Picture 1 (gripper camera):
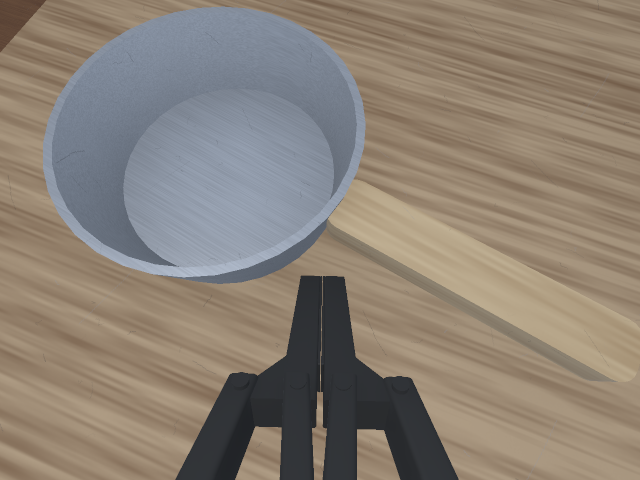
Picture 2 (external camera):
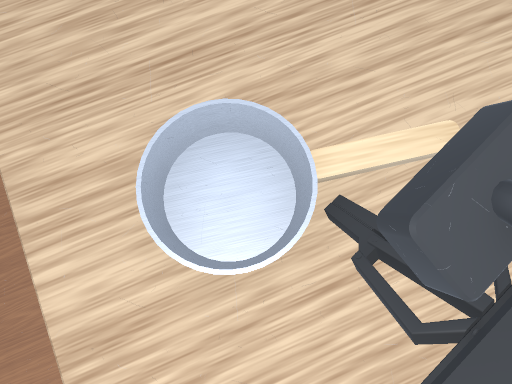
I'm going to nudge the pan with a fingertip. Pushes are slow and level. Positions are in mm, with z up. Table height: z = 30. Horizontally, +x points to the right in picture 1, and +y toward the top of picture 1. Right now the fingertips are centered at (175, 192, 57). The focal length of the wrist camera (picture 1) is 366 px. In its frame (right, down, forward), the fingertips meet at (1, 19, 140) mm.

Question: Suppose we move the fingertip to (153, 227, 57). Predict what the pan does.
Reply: It slides along with almost no turn.

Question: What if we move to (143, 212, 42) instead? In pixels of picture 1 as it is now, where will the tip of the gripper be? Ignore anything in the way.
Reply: (248, 252)

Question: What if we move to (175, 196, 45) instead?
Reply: (322, 287)

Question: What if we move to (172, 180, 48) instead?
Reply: (313, 325)

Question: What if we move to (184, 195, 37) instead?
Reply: (342, 292)

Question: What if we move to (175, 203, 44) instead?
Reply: (322, 272)

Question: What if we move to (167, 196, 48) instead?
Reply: (303, 286)
